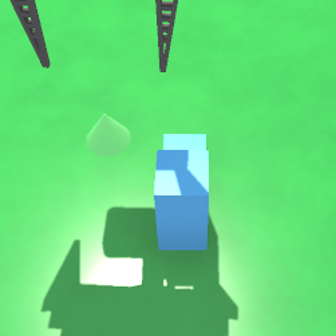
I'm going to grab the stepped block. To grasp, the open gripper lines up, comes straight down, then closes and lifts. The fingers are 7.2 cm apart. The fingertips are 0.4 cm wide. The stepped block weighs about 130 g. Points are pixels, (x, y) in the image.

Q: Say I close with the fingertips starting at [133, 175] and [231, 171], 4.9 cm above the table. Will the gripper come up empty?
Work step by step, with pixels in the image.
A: Way in: clear.
The fingers overlap it by 2.1 cm from their tips.
Width at the pads: 3.6 cm
Once gripped, the pads press on it head-on.
Weight: about 130 g
Center of mass: [183, 191], 0.2 cm horizontally from the middle of where it's gripped
The pads can hold that.
Answer: No.
